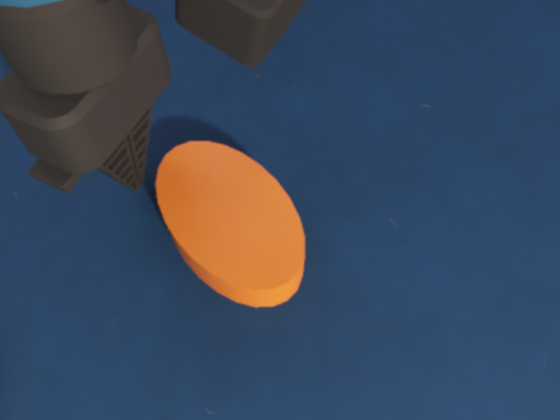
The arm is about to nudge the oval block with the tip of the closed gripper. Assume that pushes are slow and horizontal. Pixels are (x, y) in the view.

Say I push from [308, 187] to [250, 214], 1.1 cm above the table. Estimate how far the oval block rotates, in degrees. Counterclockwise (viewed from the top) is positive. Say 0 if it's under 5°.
0
